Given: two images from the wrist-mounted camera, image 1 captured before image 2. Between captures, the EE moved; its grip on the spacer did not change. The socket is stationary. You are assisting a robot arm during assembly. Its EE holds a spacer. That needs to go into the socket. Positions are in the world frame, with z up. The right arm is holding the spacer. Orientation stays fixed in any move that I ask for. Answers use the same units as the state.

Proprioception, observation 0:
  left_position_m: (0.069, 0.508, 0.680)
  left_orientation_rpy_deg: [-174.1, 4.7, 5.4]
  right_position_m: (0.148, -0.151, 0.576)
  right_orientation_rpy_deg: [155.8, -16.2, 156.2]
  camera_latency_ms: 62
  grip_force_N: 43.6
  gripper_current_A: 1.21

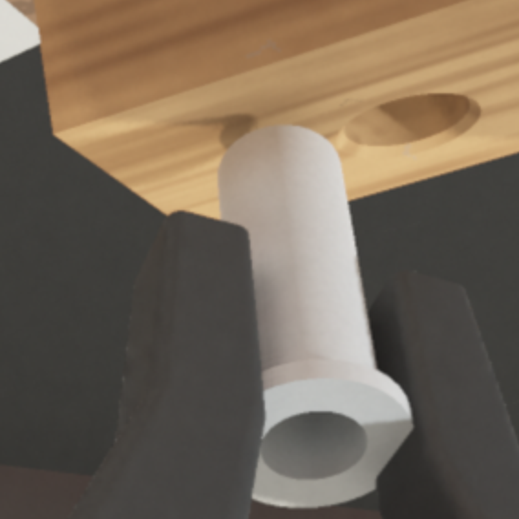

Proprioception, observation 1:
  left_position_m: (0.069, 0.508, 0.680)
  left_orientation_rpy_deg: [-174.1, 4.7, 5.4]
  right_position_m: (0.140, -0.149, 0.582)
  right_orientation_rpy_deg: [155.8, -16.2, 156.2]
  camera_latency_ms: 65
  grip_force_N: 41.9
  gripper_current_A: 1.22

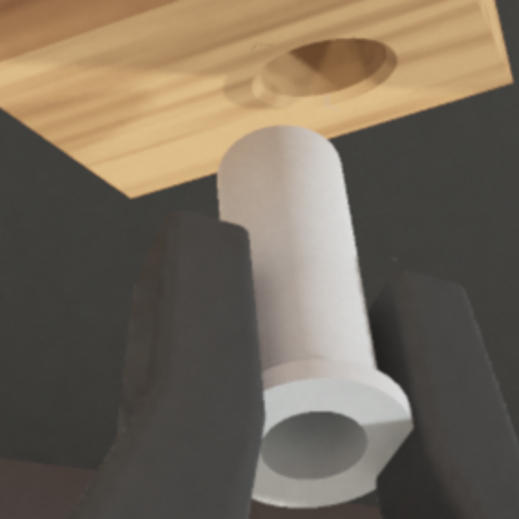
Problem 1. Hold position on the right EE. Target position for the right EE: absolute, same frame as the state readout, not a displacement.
(0.140, -0.149, 0.582)
